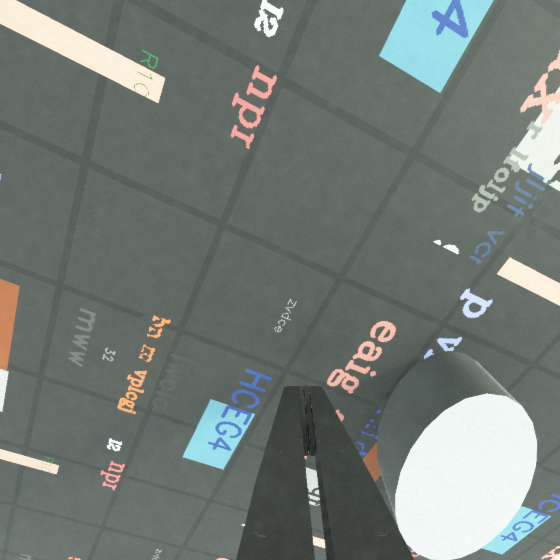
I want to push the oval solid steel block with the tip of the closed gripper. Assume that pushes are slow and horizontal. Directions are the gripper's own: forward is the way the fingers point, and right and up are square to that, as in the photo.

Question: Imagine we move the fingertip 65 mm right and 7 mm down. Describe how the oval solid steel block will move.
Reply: It slides, and turns clockwise by about 30° (seen from above).
